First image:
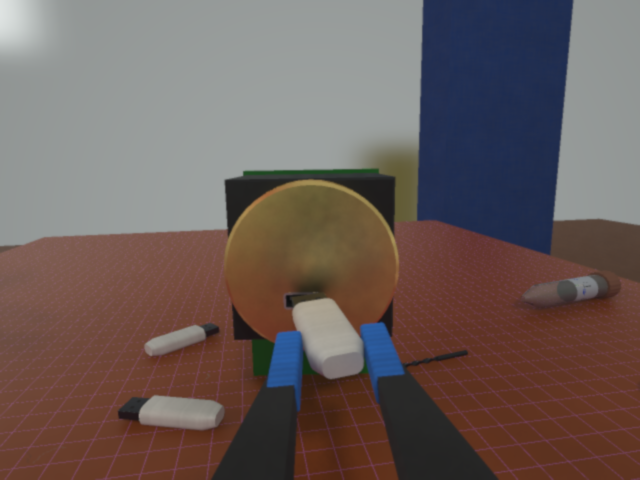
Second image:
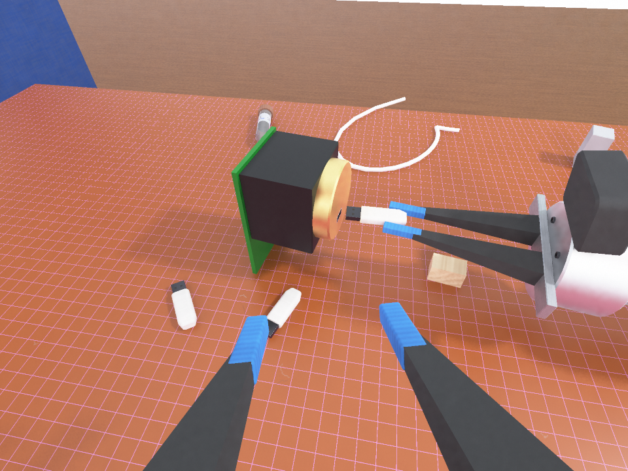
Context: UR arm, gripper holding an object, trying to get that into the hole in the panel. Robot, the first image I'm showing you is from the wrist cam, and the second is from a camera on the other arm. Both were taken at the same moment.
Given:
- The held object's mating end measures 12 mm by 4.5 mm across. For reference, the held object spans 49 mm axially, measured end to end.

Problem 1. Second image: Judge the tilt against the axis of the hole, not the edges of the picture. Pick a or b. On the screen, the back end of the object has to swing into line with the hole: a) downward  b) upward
a
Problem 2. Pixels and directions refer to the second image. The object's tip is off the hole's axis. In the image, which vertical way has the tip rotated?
Down
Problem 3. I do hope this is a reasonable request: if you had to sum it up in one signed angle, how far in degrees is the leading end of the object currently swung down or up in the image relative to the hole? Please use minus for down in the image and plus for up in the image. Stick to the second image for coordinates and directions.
-7°
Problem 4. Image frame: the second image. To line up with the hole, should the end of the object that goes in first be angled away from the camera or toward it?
away
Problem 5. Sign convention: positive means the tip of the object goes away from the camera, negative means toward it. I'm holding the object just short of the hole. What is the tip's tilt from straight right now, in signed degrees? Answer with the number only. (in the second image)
-9
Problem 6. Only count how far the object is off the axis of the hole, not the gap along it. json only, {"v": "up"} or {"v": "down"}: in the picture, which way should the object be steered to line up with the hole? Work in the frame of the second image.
{"v": "down"}
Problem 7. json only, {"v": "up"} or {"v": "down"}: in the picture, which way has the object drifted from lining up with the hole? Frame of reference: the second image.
{"v": "up"}
